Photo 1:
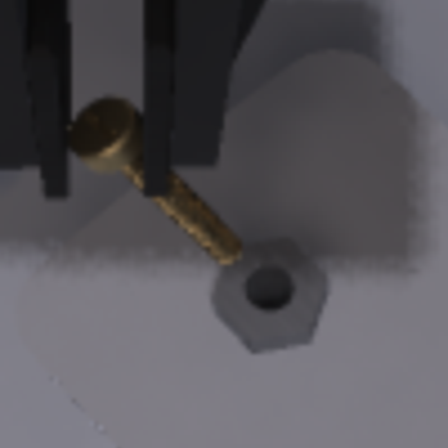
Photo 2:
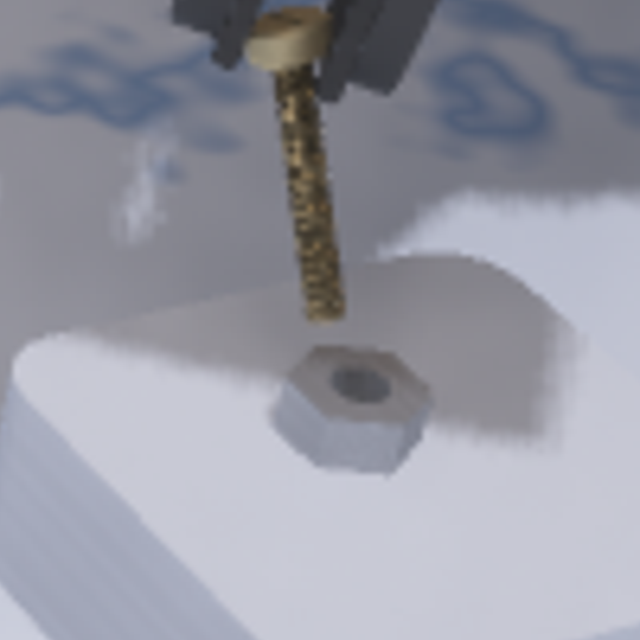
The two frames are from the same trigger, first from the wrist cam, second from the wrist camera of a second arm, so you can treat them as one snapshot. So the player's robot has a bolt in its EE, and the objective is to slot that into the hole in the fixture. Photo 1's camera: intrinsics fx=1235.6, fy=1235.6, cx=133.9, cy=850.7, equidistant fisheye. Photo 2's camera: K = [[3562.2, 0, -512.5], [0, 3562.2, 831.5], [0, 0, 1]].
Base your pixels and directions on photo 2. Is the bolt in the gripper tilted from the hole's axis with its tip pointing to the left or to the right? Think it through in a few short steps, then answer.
Tip at [326, 316]
20 mm back along its center line: [289, 47]
If it were straight, that would be at [394, 67]
The difference has a component of 107.1 px to the left
At about 15.05 px/mm, that's 107.1 / 15.05 = 7.1 mm
Its rear end leans asin(7.1 / 20) = 21° that way, so its tip points to the right
Answer: right
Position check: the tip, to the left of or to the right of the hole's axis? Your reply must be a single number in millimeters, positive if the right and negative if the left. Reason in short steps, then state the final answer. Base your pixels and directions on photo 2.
Tip at [326, 316], hole at [360, 384]
Gap along the axis ≈ 3.3 mm
Pushed straight in, it lands at [315, 355]
Its miss has a component of 50.6 px to the left
Scale that way ≈ 14.36 px/mm
Offset = 50.6 / 14.36 = 3.5 mm
Answer: -3.5
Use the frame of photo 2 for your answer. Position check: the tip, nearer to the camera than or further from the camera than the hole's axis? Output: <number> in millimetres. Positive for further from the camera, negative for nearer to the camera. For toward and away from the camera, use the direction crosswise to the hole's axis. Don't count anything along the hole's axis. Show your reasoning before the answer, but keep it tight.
Photo 2: tip at [326, 316], hole at [360, 384]
Photo 1: tip at [228, 250], hole at [269, 288]
Let g be the gap along the axis, d the offset away from photo 2's camera, and s the offset to the right in photo 2
s ≈ -3.5 mm
In photo 2 it looks 4.0 mm out along the axis: 0.84 g + 0.54 d = 4.0
In photo 1 it looks 3.9 mm out along the axis: 0.33 g + 0.93 d - 0.17 s = 3.9
Solving: g = 3.2 mm, d = 2.4 mm
Answer: +2.4
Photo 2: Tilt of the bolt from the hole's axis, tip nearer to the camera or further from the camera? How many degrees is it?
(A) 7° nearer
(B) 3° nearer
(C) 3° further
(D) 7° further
A
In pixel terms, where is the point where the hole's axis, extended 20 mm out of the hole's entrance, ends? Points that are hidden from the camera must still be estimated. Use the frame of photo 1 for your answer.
[256, 203]
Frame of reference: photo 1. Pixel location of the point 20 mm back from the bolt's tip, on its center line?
[112, 138]
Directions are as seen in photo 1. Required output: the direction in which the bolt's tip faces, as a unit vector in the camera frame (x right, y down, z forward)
[0.48, 0.02, 0.87]
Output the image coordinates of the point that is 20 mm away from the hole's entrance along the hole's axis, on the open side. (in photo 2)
[429, 138]
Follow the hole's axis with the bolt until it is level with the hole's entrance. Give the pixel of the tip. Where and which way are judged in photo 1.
[231, 262]
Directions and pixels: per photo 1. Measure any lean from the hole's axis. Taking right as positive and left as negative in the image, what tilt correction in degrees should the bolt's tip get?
-19°
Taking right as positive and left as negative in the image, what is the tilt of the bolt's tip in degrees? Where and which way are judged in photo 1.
19°
